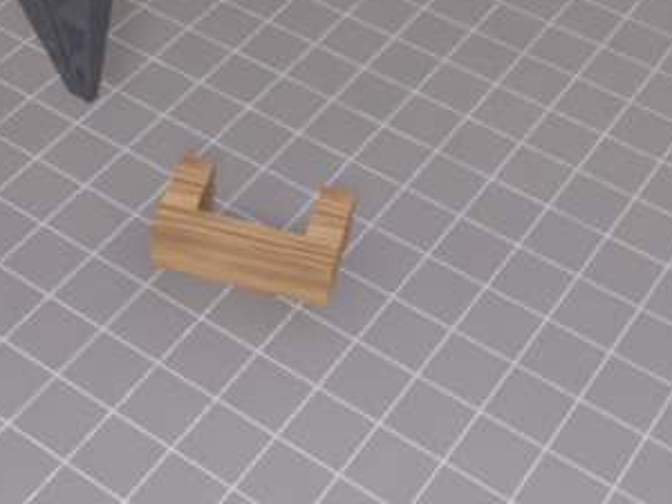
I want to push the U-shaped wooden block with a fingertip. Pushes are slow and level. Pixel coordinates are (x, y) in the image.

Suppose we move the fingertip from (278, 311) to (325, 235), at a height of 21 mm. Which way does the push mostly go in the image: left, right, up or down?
up

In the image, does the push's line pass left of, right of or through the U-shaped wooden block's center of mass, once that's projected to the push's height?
Right of it

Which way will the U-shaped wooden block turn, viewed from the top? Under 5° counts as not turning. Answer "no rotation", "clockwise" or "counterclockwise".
counterclockwise
